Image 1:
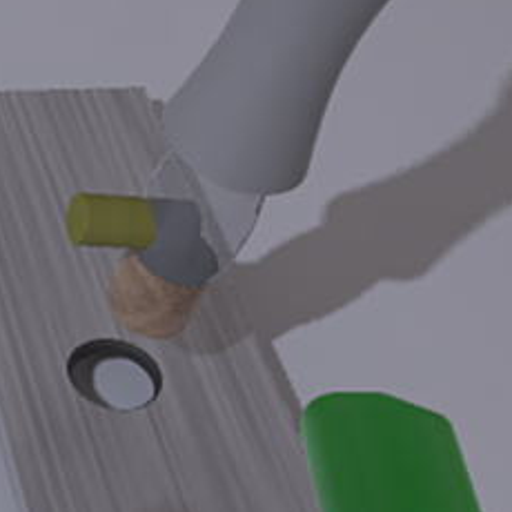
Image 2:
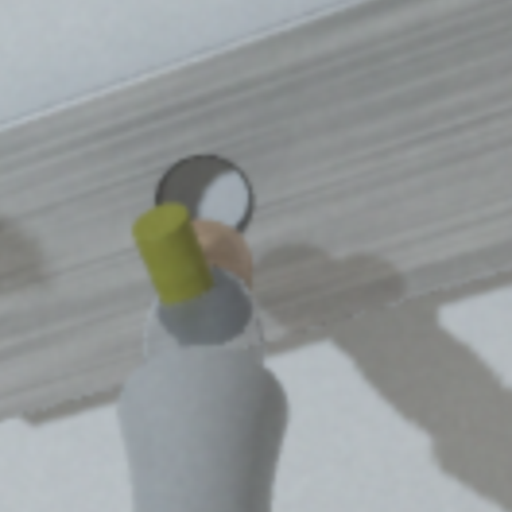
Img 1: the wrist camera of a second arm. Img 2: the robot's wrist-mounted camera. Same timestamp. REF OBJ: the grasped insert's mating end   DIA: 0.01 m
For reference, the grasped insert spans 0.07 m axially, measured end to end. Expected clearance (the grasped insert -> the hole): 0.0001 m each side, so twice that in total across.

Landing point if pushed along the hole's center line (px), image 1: (127, 375)
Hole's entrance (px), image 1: (114, 373)
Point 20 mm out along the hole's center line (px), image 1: (150, 249)
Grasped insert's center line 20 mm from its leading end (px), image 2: (203, 375)
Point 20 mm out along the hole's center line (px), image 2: (204, 281)
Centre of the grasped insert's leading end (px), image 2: (205, 258)
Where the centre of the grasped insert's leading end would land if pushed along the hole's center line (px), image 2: (204, 216)
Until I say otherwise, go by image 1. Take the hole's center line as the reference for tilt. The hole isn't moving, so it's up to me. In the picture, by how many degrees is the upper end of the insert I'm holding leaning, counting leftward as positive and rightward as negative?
-9°
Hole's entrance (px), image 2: (204, 204)
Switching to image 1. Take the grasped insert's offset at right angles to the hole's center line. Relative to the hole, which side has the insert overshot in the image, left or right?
Right
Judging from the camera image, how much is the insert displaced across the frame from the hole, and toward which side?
1.4 mm toward the right
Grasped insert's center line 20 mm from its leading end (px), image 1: (213, 180)
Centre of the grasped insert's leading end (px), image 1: (146, 307)
